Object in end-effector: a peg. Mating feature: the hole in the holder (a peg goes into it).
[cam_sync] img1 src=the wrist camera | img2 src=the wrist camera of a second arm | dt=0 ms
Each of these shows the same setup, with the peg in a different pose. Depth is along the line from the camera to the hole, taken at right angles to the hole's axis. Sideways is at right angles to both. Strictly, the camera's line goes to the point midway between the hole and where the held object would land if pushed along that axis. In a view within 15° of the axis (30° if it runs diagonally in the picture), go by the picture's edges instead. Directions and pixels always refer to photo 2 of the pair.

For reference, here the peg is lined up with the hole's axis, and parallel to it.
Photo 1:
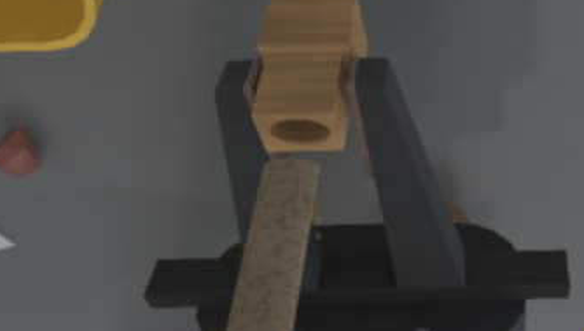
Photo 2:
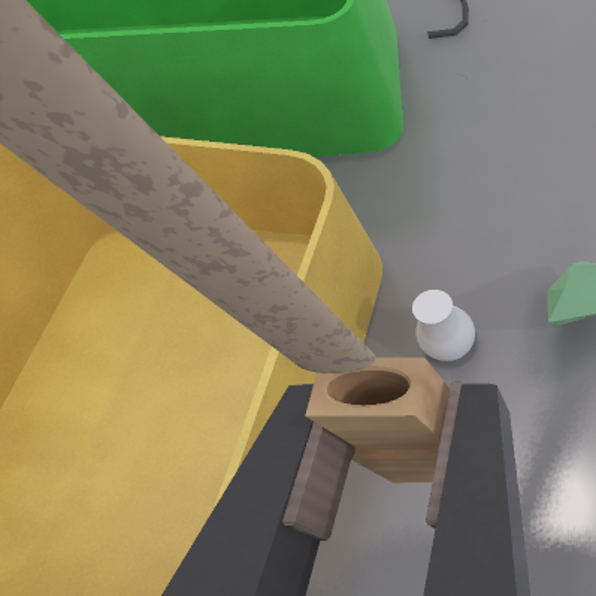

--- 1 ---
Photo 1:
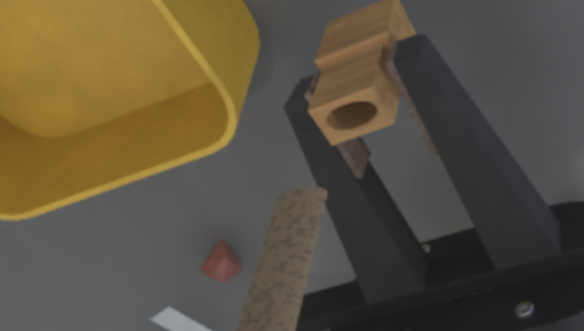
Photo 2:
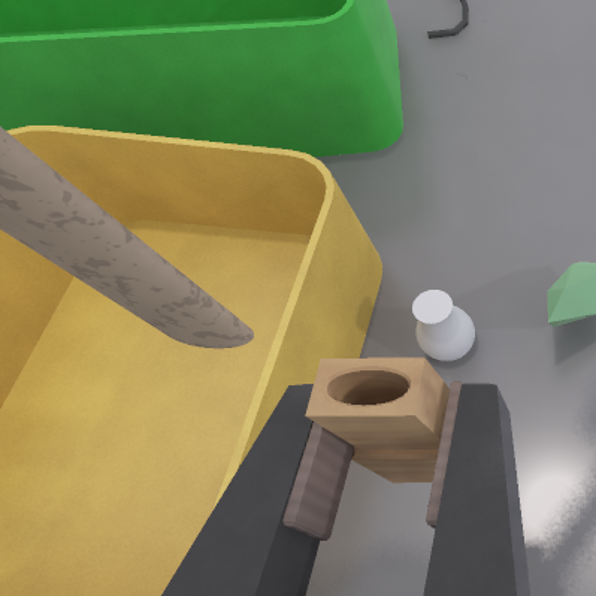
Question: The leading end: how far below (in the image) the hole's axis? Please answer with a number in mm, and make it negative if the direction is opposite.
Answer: 5.9
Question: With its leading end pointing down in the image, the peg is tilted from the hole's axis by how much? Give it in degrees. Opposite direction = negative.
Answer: 1
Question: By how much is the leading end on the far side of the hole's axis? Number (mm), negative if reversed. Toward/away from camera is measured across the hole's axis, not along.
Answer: 6.0
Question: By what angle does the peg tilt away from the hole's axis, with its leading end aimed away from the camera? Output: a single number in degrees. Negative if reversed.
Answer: 2
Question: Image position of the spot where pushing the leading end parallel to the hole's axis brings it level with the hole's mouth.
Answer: (305, 396)

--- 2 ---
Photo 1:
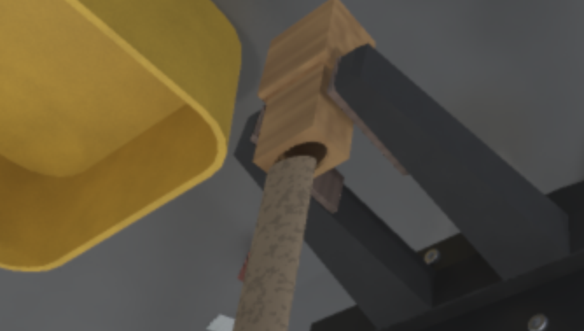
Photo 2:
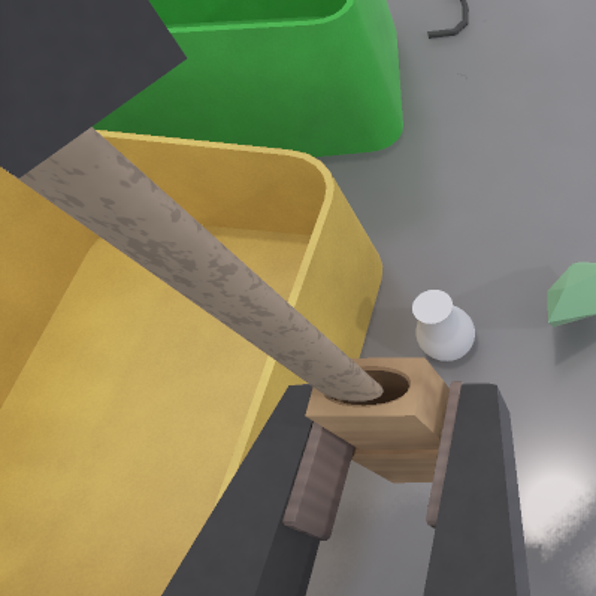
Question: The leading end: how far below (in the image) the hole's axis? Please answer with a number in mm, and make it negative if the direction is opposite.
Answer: 1.6
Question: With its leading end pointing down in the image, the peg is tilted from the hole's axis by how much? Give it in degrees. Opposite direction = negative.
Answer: 0
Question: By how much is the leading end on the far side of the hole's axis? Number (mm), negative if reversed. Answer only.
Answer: 1.9
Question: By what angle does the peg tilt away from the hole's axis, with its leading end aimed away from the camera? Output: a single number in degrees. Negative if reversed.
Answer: 0
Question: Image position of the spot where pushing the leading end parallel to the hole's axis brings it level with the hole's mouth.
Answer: (349, 387)

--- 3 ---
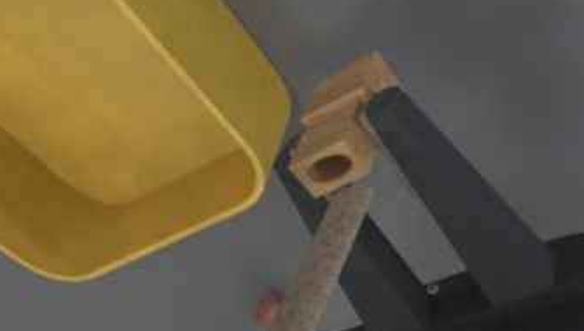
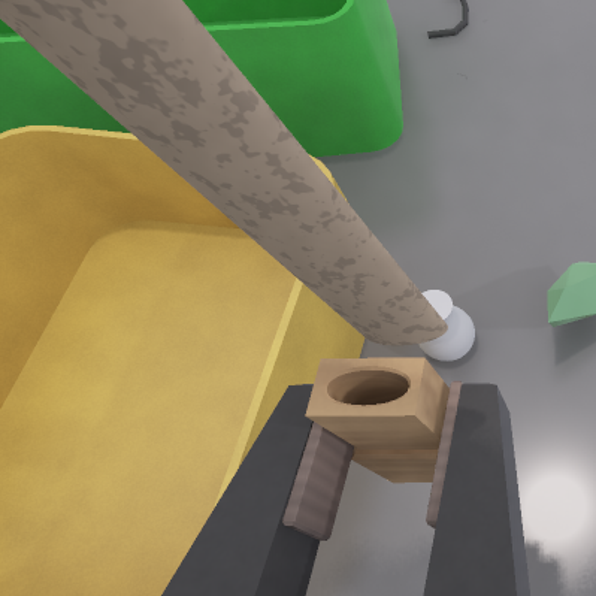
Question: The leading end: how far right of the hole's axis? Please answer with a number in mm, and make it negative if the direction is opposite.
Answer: 8.1
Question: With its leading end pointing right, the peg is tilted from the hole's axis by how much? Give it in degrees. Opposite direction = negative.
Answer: 3
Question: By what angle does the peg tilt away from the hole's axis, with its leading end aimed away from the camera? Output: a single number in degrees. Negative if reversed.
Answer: -4
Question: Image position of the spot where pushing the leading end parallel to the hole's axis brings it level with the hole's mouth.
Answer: (447, 383)

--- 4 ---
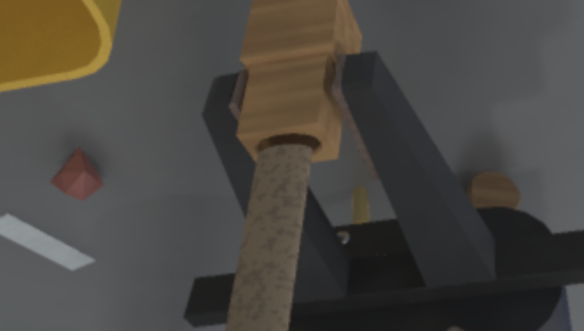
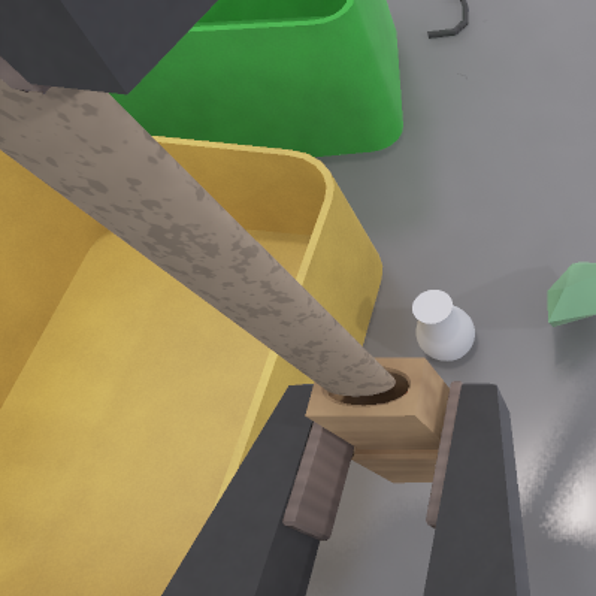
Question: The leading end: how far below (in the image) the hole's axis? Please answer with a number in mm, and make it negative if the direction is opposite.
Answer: 0.3
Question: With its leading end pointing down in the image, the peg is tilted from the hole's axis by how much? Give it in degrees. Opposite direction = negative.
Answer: 0
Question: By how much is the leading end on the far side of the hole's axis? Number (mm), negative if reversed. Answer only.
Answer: 0.4
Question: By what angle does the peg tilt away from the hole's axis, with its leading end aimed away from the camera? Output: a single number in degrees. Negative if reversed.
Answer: 0
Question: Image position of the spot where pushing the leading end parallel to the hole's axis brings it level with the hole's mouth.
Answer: (363, 386)

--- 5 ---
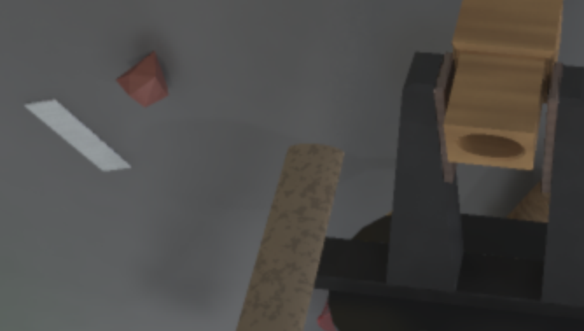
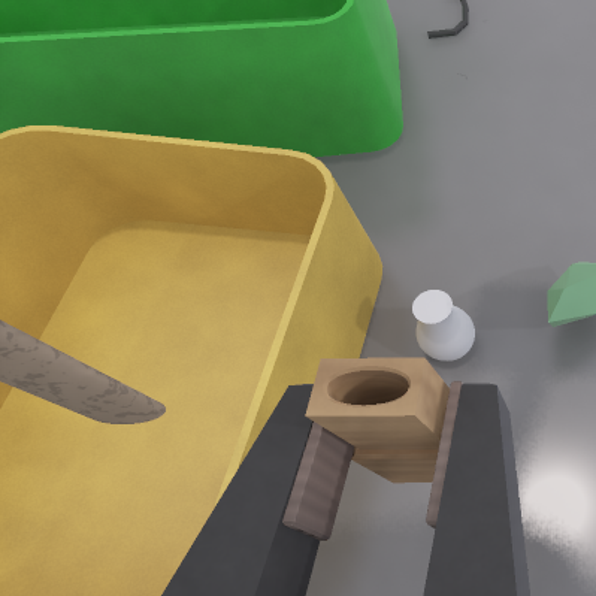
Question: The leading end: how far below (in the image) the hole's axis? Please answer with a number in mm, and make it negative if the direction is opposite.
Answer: 18.0
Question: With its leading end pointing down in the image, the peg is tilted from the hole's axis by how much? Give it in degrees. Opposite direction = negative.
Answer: 2
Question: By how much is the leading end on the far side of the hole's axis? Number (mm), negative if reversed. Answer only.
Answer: 26.1
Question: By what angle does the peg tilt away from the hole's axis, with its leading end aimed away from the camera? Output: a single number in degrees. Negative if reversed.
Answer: 3
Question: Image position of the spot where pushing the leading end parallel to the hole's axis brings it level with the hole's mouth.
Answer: (133, 413)
